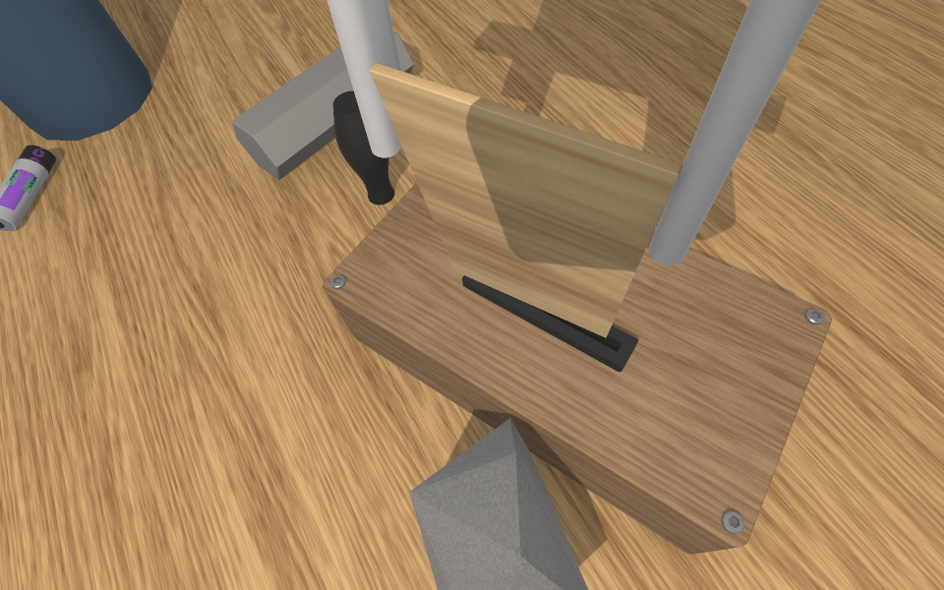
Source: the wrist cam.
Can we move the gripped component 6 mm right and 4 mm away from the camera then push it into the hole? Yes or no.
No. Tilt the gripped component's rear end 2° right and 10° away from the camera, pivoting on its tip. Turn it 5° clockwise, as seen from its rear end. Then make that move, and slide it straight in.

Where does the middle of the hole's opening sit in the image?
[546, 308]

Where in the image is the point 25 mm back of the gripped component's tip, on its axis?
[526, 270]

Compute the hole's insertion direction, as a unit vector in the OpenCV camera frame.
[0.06, 0.49, 0.87]

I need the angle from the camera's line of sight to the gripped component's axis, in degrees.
20

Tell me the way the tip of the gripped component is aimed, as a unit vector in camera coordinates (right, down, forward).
[0.12, 0.34, 0.93]

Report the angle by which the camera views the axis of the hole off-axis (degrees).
29

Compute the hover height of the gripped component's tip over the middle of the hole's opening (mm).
10

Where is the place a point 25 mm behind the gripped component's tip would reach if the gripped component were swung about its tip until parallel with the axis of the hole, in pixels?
[531, 257]

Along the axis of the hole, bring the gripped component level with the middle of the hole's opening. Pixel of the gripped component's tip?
[527, 315]
